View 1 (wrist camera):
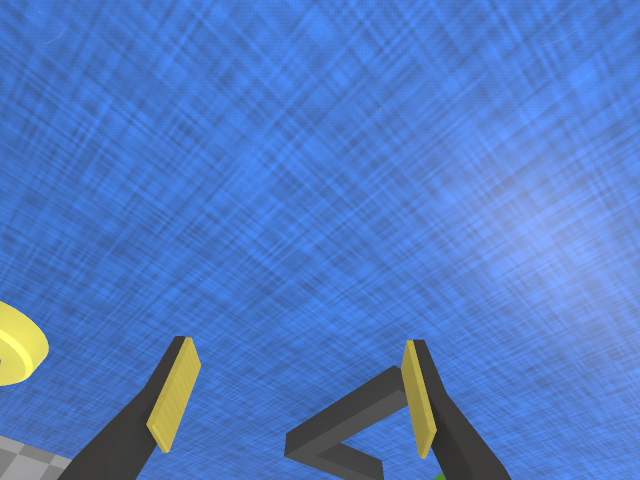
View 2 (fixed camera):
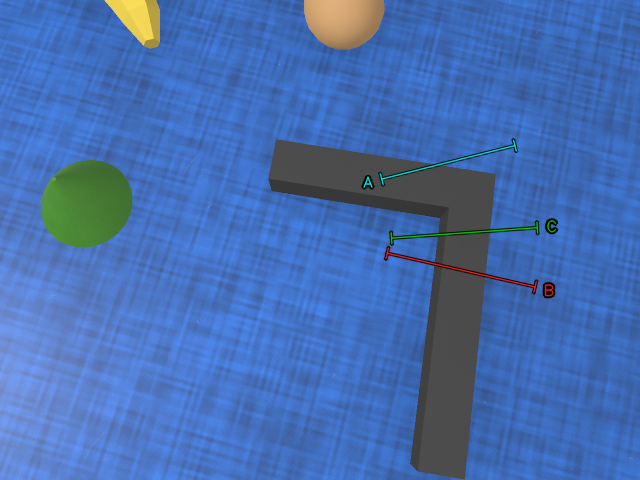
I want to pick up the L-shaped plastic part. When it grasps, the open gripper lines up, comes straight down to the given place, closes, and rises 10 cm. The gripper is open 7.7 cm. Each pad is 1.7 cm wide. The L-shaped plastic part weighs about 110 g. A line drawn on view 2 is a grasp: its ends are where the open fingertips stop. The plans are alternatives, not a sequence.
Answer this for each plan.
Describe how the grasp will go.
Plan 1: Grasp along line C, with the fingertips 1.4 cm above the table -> It's held firmly, and lifts cleanly.
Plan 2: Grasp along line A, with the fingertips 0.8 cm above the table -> A finger hits the L-shaped plastic part on the way in.
